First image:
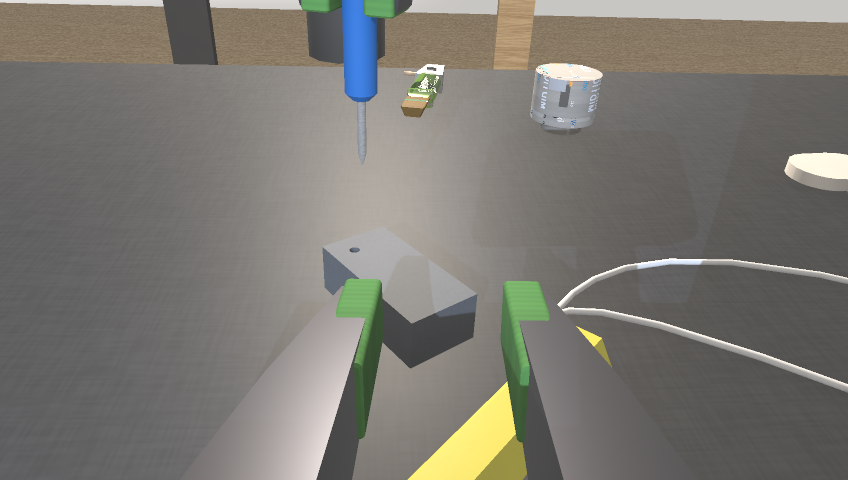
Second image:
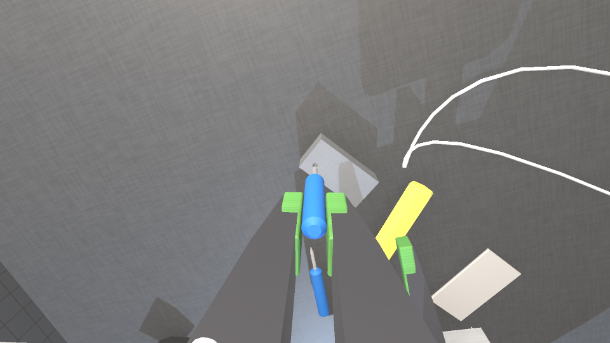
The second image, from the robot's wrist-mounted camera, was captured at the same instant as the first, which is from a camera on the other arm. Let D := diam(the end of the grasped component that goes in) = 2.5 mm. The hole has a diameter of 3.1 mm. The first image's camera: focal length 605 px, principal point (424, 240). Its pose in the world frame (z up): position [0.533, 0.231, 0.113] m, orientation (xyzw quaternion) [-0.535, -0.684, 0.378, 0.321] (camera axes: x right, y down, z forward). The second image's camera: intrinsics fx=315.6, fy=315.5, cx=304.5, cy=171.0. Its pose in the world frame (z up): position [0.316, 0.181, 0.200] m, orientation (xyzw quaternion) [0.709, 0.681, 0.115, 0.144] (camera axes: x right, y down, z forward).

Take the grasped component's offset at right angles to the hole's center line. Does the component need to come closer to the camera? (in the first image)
Yes.

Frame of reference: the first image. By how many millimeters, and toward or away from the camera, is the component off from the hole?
7.8 mm away from the camera.
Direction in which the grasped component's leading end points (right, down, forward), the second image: [0.03, -0.36, 0.93]
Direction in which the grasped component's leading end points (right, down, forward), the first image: [-0.03, 0.86, 0.51]
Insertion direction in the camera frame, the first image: [-0.03, 0.86, 0.51]
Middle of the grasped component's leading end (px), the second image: (314, 166)
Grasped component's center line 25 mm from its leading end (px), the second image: (314, 185)
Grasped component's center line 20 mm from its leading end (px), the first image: (361, 98)
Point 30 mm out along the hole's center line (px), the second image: (314, 184)
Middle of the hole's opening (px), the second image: (315, 165)
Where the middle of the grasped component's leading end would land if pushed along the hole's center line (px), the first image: (363, 236)
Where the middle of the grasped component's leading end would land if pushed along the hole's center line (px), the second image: (315, 152)

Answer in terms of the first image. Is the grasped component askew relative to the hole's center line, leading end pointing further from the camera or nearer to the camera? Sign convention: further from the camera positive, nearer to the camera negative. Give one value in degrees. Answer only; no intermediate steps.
0.0
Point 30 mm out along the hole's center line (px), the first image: (352, 158)
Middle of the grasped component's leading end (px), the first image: (362, 164)
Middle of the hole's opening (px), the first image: (354, 249)
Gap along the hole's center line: 24.8 mm
